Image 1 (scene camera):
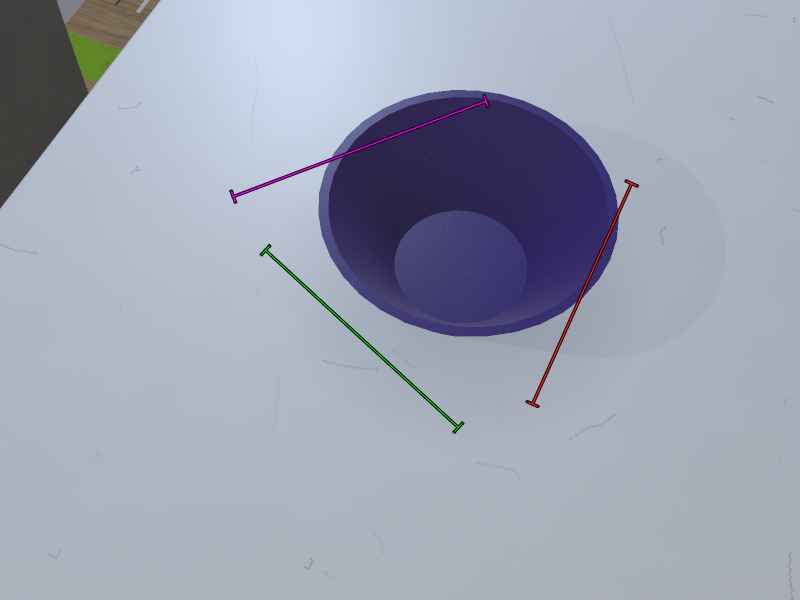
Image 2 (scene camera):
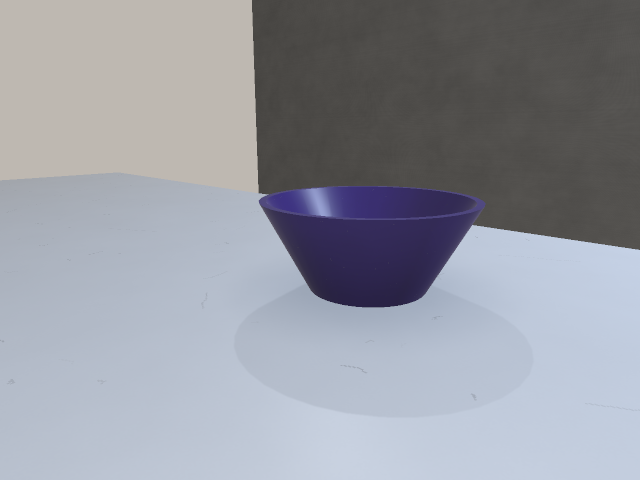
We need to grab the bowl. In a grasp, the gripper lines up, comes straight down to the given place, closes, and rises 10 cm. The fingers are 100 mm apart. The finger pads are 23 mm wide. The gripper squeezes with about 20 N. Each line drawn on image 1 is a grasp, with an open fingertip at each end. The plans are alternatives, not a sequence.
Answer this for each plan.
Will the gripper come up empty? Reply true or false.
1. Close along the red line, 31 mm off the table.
true
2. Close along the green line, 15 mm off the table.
true
